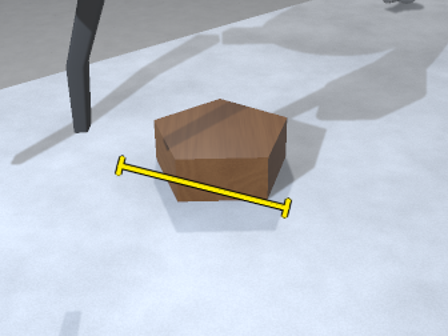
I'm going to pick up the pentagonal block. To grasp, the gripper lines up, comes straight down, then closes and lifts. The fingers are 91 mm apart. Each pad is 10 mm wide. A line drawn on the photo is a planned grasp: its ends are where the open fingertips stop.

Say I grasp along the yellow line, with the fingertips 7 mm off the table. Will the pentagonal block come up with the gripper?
No
